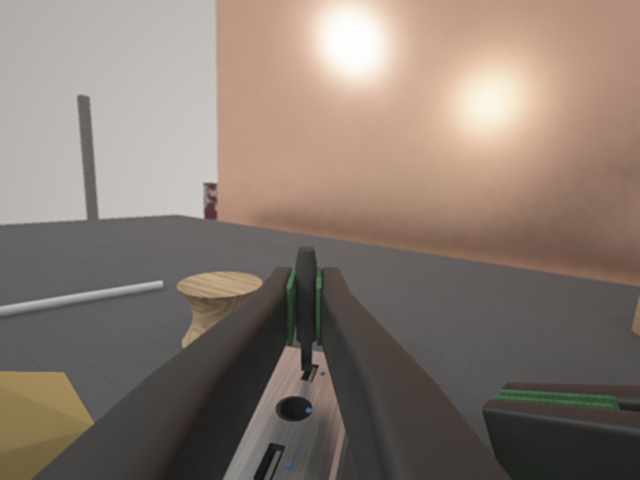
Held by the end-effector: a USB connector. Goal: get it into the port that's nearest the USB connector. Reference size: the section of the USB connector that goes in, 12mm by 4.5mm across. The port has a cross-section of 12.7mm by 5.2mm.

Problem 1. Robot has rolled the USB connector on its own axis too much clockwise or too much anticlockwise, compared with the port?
anticlockwise
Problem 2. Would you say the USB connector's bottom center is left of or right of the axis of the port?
Left
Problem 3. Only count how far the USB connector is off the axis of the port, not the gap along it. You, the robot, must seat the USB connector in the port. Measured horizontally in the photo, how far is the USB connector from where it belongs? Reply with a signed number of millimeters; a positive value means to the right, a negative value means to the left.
-1.5 mm
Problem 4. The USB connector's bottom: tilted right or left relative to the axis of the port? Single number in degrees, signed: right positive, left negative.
3
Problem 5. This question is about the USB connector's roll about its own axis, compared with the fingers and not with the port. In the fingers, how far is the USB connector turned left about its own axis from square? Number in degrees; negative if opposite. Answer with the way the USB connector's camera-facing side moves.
0
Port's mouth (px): (310, 372)
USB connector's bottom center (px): (307, 363)
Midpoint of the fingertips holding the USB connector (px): (307, 291)
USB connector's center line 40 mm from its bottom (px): (306, 268)
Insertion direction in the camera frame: [-0.05, 0.98, 0.17]
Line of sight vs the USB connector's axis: 59 degrees
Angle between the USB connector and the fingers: 90 degrees
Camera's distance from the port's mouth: 14.3 cm
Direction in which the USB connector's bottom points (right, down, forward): [0.00, 0.99, 0.16]
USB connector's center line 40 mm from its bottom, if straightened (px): (311, 269)
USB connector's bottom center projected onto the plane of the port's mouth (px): (306, 372)
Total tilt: 3 degrees
